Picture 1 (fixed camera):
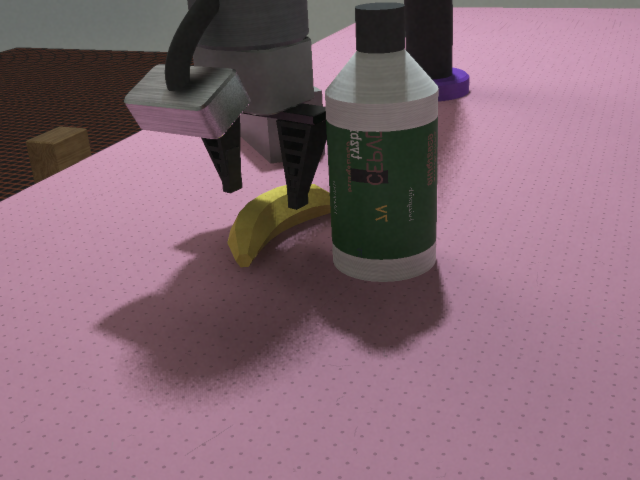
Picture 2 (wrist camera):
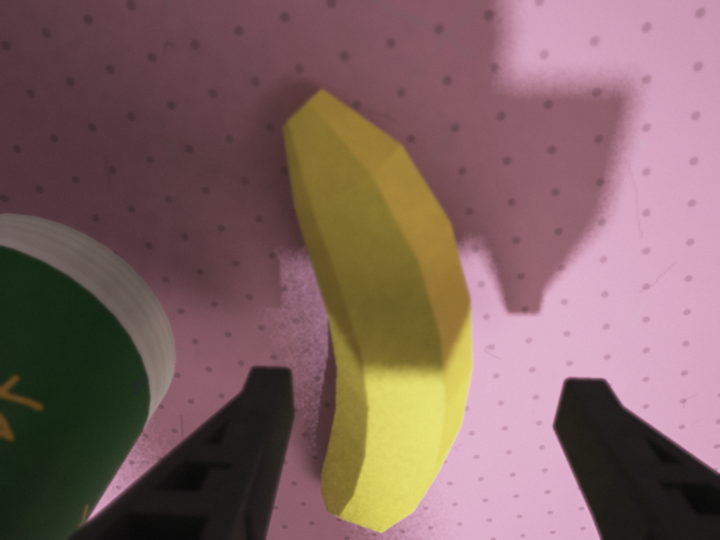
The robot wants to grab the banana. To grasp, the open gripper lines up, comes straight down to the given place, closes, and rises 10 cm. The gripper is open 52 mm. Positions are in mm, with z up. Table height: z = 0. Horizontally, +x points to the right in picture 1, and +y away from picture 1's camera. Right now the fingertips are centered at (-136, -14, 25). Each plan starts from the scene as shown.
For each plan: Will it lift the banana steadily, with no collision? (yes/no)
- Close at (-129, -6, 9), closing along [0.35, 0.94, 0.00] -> no
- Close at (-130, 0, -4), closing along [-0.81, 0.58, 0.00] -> no
